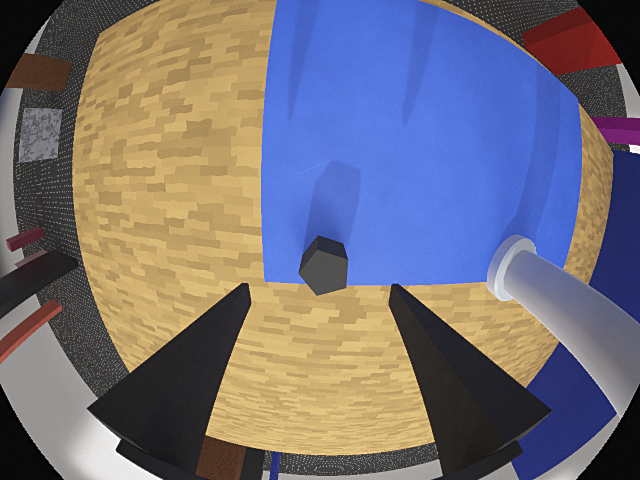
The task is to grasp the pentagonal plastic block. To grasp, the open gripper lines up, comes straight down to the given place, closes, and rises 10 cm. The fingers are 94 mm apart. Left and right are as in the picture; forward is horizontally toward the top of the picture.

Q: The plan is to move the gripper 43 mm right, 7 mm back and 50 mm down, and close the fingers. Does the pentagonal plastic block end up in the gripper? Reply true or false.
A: false
